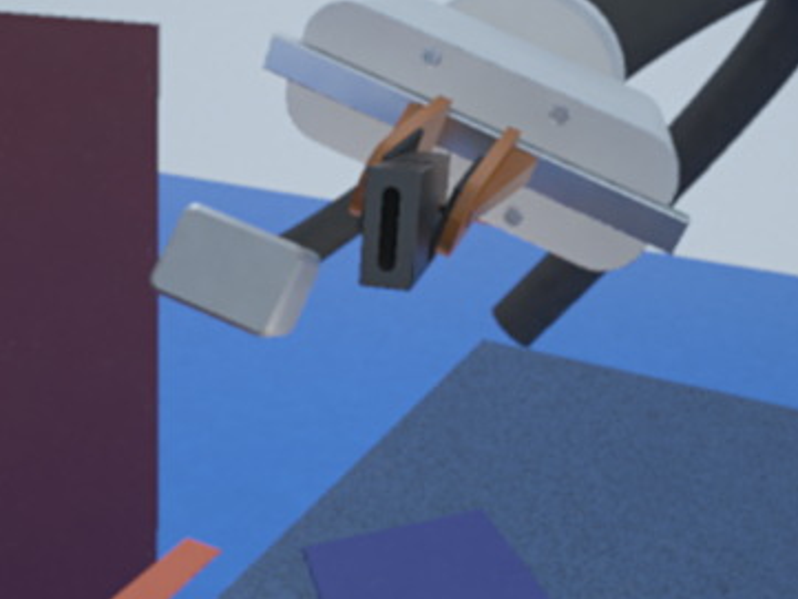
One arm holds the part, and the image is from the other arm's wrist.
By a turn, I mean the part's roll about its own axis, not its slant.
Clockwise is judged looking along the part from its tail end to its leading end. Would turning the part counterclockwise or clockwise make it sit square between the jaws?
Counterclockwise

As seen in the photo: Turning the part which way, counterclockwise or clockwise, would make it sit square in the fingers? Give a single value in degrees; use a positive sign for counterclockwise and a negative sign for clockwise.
-19

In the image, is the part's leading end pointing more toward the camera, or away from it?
Toward
